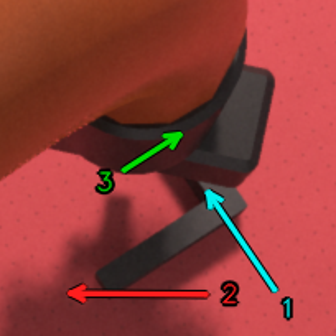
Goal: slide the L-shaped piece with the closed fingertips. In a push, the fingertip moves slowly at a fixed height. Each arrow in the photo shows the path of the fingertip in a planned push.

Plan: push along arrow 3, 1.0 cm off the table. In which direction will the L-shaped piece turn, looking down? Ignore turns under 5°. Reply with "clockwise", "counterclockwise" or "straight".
clockwise
